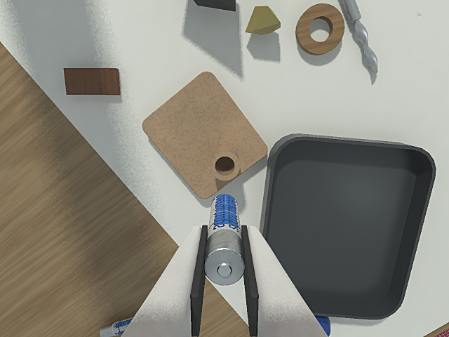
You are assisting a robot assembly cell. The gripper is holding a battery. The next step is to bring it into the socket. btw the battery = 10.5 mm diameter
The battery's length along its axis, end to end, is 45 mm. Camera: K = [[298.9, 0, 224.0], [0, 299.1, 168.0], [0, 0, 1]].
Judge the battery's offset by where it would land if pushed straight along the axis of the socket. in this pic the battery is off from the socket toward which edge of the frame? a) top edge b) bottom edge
a
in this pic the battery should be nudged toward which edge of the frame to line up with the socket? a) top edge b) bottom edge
b
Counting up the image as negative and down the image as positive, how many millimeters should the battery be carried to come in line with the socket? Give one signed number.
+3 mm
